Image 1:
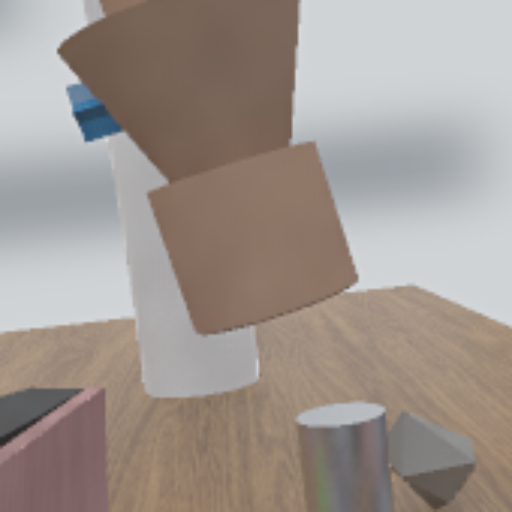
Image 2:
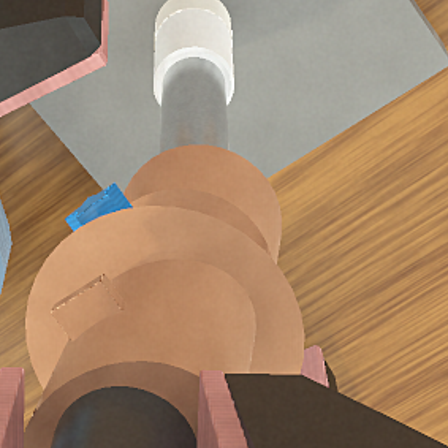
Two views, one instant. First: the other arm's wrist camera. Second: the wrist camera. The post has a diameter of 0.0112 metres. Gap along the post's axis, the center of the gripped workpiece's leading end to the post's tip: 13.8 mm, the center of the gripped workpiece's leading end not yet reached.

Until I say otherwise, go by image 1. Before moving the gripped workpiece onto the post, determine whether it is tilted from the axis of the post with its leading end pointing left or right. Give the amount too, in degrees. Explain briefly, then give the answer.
Leading end at (278, 306)
30 mm back along its center line: (201, 76)
If it were straight, that would be at (251, 67)
The difference has a component of 51.3 px left
At about 8.17 px/mm, that's 51.3 / 8.17 = 6.3 mm
Its back end leans asin(6.3 / 30) = 12° that way, so its leading end points right
=> right, 12 deg
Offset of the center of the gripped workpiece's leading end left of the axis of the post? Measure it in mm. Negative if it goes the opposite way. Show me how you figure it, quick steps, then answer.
Leading end at (278, 306), post at (340, 413)
Gap along the axis ≈ 13.8 mm
Pushed straight on, it lands at (290, 410)
Its miss has a component of 50.0 px left
Scale that way ≈ 7.87 px/mm
Offset = 50.0 / 7.87 = 6.4 mm
=> 6.4
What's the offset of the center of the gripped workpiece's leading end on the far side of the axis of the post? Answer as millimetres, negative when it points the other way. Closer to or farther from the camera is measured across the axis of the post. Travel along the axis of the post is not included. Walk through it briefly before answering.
Image 1: leading end at (278, 306), post at (340, 413)
Image 2: leading end at (200, 222), post at (195, 222)
Let g be the gap along the axis, d the offset away from image 1's camera, and s the offset to the right in image 1
s ≈ -6.4 mm
In image 1 it looks 14.5 mm out along the axis: 0.97 g + 0.24 d + 0.01 s = 14.5
In image 2 it looks 0.6 mm across the axis (right is positive): 0.84 d + 0.54 s = 0.6
Solving: g = 13.8 mm, d = 4.8 mm
=> 4.8
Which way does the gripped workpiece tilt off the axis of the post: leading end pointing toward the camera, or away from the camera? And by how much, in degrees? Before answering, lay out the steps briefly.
If it were straight, the gripped workpiece would be seen about 83° from end-on
It's seen about 83° from end-on
Its back end leans 83 - 83 = 0°
=> 0 deg
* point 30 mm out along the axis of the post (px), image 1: (315, 173)
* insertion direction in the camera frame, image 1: [0.09, 0.99, 0.13]
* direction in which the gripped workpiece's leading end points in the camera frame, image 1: [0.30, 0.94, 0.15]
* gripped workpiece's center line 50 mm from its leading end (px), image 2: (144, 393)
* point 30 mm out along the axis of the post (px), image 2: (196, 340)
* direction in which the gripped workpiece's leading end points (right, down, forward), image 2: [0.17, -0.35, 0.92]
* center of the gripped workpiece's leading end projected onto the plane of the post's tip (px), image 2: (199, 173)
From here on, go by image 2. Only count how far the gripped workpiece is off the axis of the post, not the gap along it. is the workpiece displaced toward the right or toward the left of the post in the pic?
toward the right
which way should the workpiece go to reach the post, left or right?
left
